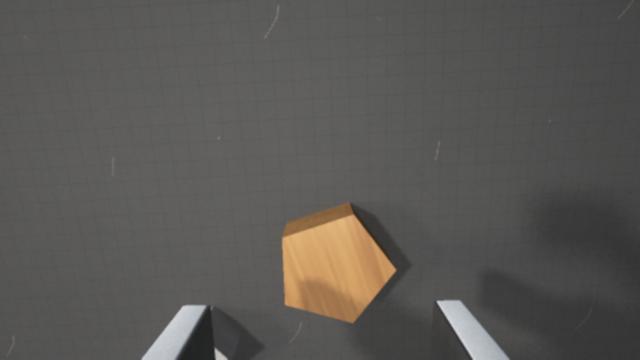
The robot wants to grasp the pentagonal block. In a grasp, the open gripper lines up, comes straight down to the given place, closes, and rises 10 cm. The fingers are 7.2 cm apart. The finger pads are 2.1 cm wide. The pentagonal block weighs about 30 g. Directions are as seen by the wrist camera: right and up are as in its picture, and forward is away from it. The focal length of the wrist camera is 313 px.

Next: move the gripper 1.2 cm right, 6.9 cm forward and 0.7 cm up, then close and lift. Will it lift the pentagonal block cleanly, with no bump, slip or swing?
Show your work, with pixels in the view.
Open fingertips: (277, 258) and (407, 255)
Their height above the table: 0.6 cm
Way in: clear.
The fingers overlap it by 1.6 cm from their tips.
Width at the pads: 5.6 cm
Once gripped, the pads press on it head-on.
Weight: about 30 g
Center of mass: (333, 261), 0.2 cm horizontally from the middle of where it's gripped
The pads can hold that.
Answer: Yes

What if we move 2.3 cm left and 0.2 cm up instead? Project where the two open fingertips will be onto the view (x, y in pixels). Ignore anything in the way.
(143, 327) and (361, 322)

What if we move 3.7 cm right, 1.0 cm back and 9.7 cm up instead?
(327, 24) and (569, 20)
